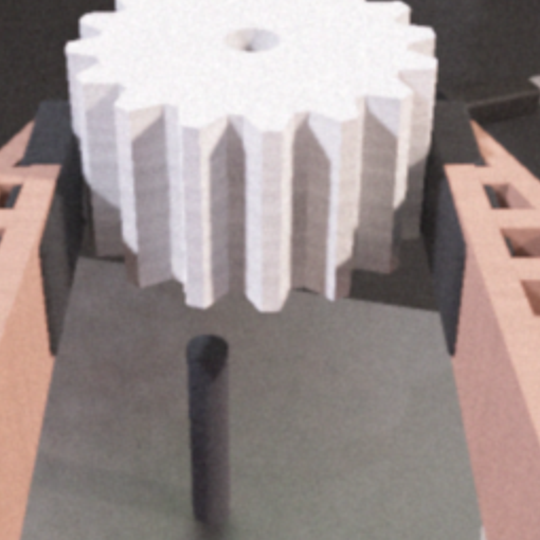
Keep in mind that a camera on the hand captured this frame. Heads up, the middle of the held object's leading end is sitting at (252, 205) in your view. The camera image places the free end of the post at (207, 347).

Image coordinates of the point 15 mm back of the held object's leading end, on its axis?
(252, 101)

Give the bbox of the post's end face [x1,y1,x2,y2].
[186, 334, 228, 361]

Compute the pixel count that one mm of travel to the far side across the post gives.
4.7

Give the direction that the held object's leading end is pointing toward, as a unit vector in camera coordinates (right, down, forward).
[0.00, 0.86, 0.50]

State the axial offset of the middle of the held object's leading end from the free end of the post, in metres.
0.0257 m

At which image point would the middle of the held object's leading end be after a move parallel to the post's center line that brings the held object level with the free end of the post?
(252, 360)

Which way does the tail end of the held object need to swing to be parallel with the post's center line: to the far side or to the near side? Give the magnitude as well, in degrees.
0.0 deg

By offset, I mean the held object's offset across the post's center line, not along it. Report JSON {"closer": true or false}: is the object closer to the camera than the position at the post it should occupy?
{"closer": true}
